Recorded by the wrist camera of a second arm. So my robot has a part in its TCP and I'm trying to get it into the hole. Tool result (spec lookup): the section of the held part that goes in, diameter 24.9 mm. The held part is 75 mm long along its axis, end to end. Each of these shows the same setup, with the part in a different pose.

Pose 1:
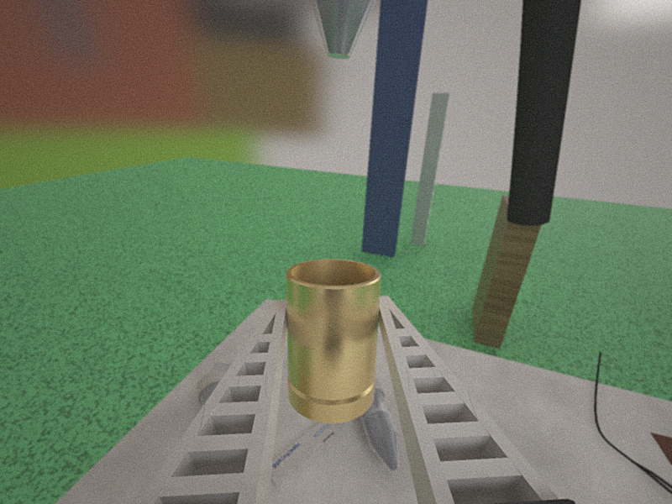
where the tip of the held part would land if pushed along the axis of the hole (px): (334, 269)

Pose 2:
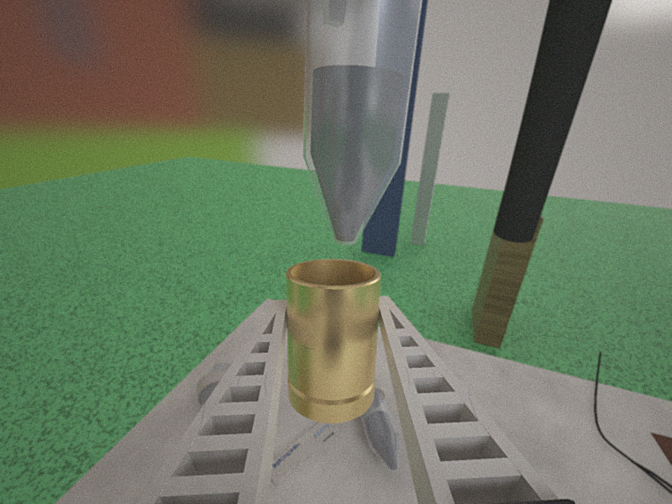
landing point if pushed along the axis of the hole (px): (343, 276)

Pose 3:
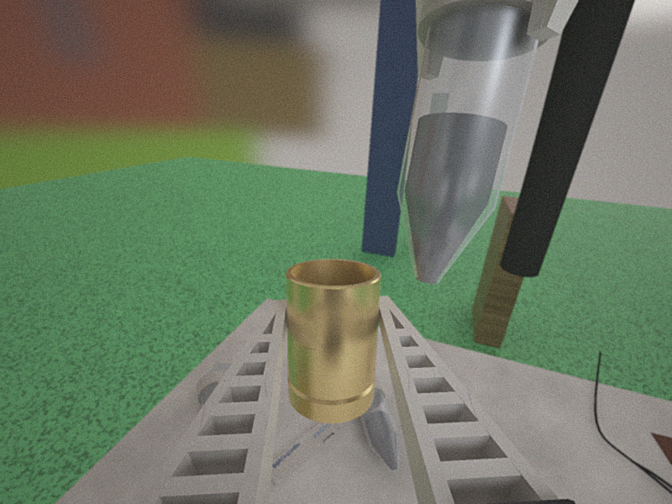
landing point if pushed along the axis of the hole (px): (426, 282)

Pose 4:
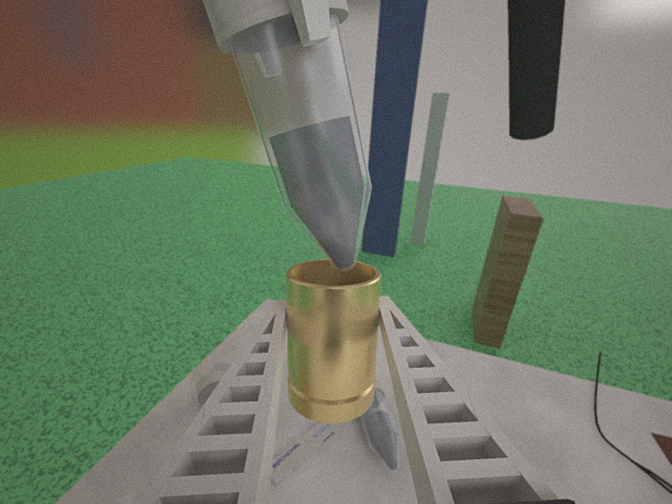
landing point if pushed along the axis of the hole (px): (345, 269)

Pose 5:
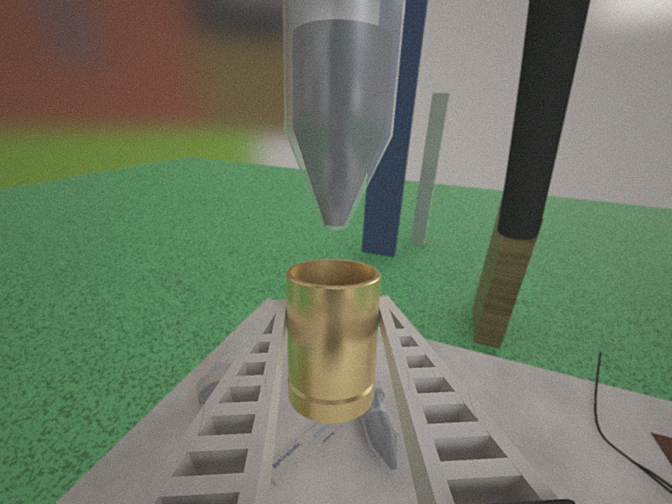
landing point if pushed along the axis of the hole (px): (333, 284)

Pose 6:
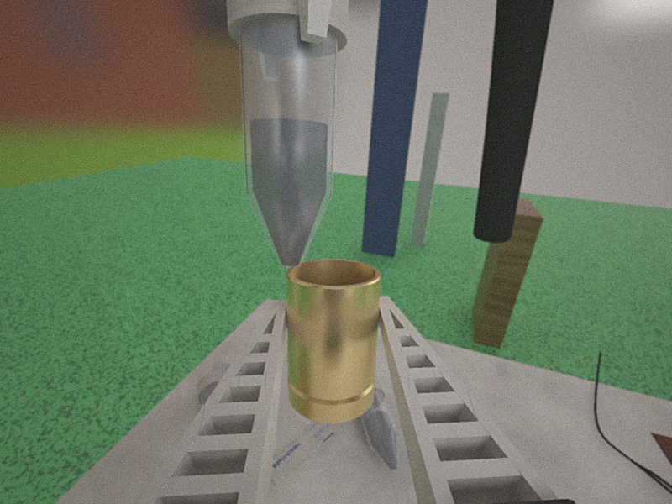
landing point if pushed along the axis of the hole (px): (290, 267)
